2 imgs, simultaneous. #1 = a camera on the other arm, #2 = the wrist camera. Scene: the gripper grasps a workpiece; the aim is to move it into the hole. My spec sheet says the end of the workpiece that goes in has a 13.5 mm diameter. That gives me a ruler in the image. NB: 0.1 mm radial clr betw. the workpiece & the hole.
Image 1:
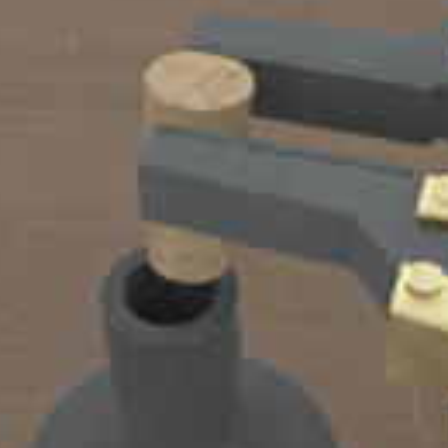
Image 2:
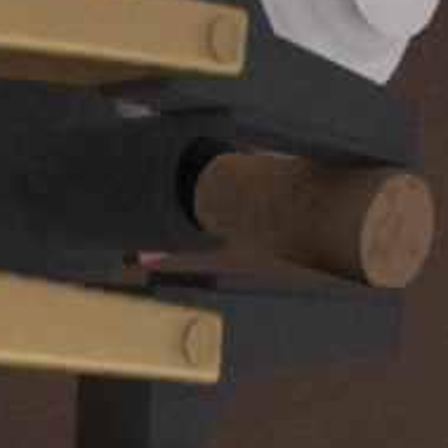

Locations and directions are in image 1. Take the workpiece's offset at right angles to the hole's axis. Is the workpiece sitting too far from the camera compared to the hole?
Yes
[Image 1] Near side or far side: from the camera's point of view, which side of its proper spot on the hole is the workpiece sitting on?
Far side
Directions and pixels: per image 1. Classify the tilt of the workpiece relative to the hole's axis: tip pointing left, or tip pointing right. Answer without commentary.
left
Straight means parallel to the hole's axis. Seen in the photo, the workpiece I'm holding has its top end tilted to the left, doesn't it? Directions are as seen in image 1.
No
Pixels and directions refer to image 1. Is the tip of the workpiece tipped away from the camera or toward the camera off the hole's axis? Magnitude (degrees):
toward, 8 deg
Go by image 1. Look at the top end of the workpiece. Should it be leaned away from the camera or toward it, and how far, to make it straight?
Toward the camera, 8 degrees
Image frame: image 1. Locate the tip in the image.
(189, 258)
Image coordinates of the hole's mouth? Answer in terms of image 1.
(169, 290)
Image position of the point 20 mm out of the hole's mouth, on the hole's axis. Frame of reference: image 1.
(161, 189)
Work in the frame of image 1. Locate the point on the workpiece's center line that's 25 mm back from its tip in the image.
(197, 108)
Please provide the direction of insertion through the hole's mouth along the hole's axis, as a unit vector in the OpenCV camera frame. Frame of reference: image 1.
[0.01, 0.66, 0.75]
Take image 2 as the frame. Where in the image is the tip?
(224, 194)
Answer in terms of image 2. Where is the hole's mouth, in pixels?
(209, 182)
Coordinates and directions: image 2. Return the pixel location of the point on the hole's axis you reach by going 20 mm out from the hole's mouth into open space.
(324, 180)
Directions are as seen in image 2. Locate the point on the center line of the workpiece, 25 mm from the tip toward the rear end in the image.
(369, 226)
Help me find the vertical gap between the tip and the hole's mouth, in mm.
5.4 mm
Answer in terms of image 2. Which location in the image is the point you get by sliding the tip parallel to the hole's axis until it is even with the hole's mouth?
(195, 194)
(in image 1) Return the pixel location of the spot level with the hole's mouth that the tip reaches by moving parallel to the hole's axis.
(190, 283)
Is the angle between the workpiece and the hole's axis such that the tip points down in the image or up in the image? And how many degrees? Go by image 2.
up, 9 deg
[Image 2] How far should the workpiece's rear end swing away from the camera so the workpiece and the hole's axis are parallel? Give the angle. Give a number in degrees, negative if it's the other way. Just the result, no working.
4
